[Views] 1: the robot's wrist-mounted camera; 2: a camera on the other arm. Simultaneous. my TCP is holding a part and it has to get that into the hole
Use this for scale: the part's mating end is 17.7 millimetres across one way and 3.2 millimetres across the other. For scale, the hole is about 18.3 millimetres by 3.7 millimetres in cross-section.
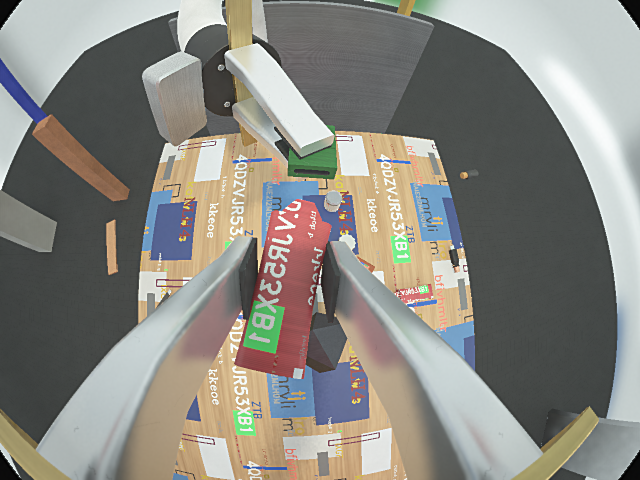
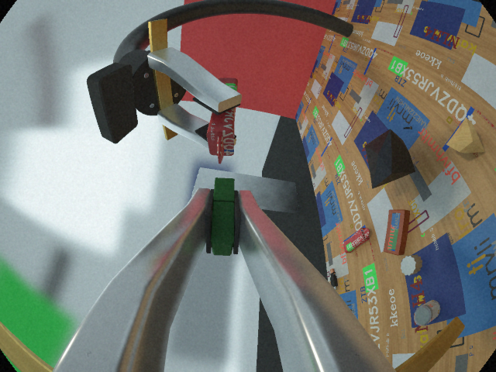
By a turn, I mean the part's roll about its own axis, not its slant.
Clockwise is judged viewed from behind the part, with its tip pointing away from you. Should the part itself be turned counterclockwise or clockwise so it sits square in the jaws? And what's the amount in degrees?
counterclockwise, 3.6°
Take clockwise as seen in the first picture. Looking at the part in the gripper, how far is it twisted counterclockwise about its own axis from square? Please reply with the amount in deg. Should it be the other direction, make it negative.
-3.6
